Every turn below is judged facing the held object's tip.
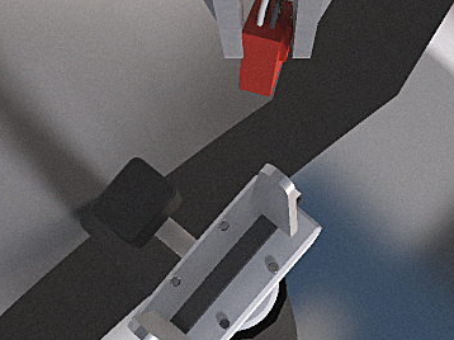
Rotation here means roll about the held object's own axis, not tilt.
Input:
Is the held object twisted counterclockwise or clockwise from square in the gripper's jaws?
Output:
Counterclockwise

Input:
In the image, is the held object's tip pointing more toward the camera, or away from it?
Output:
Away
